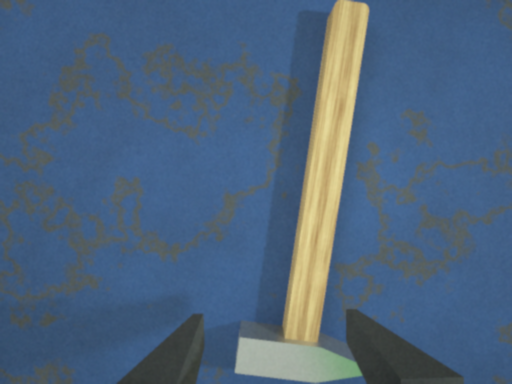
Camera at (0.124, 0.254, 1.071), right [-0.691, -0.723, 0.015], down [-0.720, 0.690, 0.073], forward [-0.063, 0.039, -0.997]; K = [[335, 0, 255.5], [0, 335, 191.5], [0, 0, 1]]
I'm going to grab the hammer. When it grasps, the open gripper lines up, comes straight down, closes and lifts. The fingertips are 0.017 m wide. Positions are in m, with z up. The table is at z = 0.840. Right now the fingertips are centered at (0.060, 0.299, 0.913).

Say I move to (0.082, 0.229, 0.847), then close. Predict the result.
It swings in the fingers, since they grip too far from its center of mass.
